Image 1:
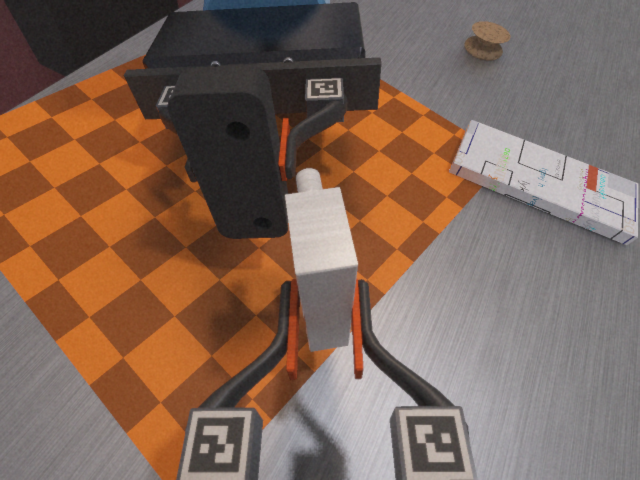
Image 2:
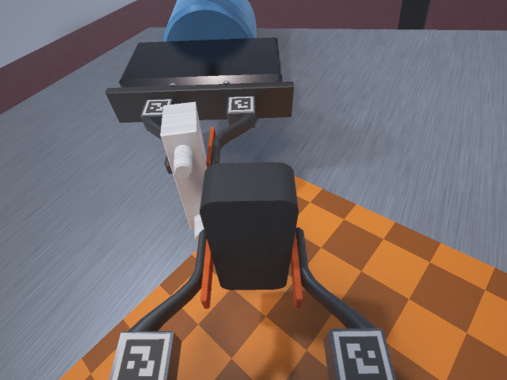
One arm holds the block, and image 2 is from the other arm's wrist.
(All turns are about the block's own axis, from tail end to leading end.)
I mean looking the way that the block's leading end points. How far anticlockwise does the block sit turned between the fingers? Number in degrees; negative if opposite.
0
